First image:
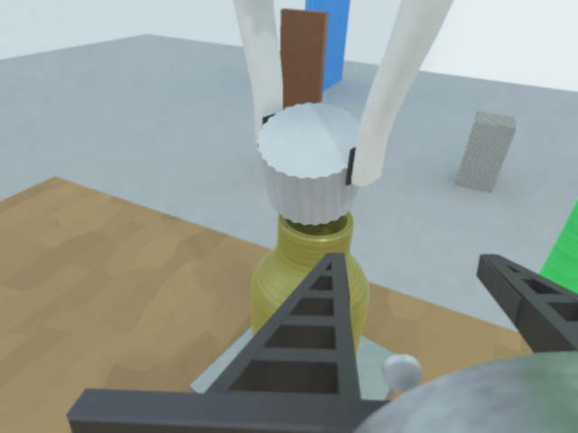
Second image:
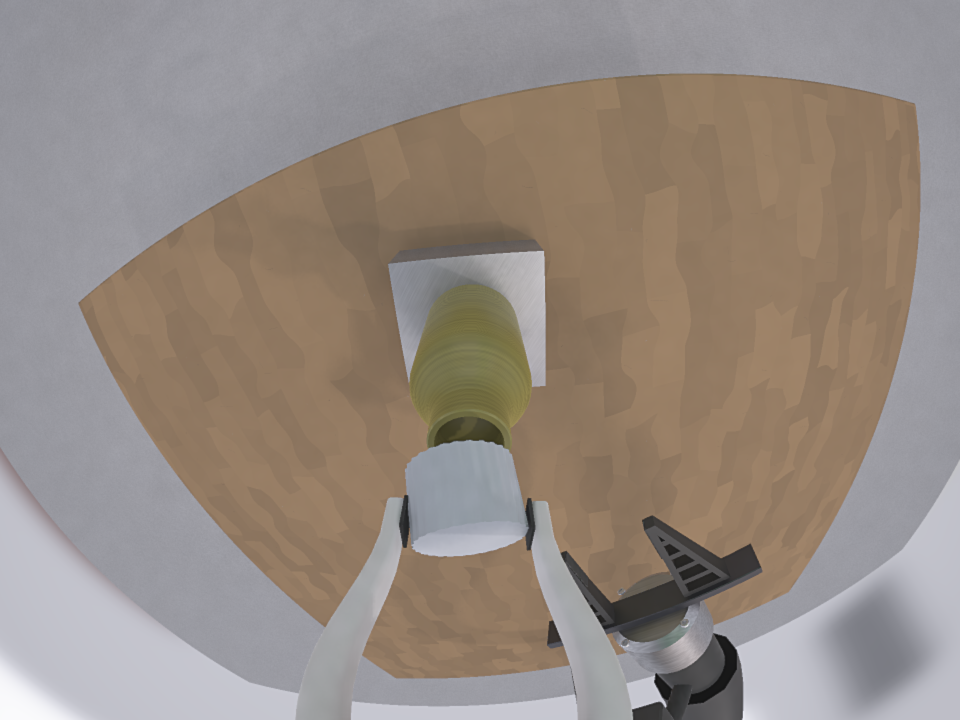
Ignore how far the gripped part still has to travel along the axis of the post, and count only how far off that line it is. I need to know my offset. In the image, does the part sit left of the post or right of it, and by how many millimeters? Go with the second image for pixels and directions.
Left of it, 4 mm

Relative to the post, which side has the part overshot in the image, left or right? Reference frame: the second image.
Left

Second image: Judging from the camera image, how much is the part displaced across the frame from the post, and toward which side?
4 mm toward the left

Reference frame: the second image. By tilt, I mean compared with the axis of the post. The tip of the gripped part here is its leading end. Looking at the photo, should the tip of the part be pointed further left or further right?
It should be pointed further right.

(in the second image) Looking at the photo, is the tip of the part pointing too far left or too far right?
It's pointing too far left.

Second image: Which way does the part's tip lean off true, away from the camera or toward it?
Toward

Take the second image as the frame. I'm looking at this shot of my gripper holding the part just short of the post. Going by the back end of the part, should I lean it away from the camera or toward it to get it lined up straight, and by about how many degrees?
Toward the camera, 20°
